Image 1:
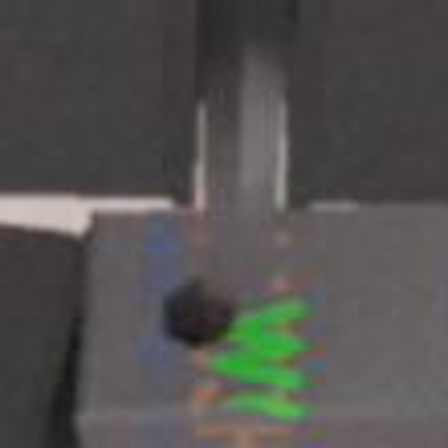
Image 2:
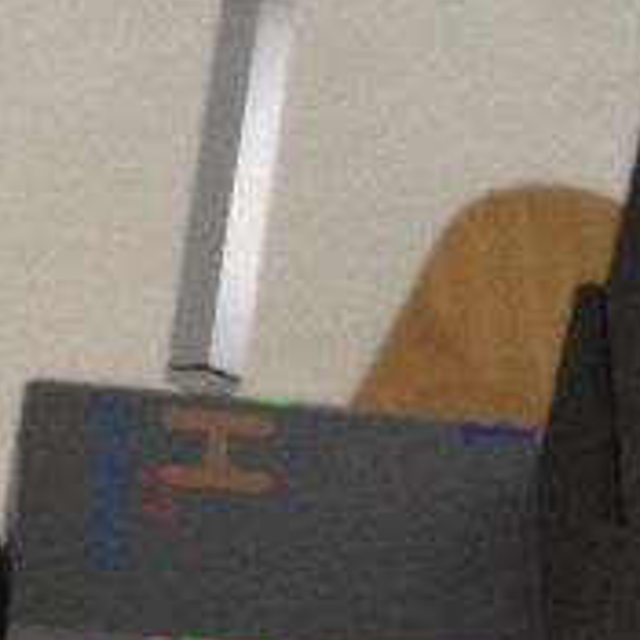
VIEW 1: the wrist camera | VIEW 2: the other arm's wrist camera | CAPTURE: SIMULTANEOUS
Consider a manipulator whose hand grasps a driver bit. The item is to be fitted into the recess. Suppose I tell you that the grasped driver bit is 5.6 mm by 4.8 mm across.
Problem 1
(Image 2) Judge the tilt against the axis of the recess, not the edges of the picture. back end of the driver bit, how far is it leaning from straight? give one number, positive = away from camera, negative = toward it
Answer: -7°
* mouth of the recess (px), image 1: (197, 312)
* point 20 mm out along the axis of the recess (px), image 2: (159, 164)
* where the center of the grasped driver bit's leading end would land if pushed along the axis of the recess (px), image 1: (243, 302)
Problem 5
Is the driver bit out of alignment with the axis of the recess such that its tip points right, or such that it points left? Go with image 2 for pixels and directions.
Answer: left
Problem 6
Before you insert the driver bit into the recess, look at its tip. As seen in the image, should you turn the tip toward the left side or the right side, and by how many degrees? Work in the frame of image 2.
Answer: The right side, 6 degrees
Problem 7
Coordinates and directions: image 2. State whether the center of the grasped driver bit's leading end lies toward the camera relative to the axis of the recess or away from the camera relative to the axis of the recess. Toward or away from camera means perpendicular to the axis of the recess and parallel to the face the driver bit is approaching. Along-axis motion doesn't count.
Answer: away
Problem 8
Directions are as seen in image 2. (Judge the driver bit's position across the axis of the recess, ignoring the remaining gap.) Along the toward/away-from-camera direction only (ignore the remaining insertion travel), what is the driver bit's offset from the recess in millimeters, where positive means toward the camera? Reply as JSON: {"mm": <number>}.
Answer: {"mm": -1.1}
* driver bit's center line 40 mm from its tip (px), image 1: (245, 9)
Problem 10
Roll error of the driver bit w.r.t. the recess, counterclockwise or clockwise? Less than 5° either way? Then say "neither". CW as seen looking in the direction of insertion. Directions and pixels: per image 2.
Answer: neither
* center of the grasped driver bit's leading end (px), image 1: (238, 271)
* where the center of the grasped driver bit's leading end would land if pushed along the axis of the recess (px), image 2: (199, 449)
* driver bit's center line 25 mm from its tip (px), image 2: (252, 31)
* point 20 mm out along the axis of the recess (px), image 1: (168, 166)
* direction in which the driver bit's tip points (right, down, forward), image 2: [-0.13, 0.96, -0.24]
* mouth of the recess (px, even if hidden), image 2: (149, 440)
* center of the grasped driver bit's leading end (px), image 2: (201, 383)
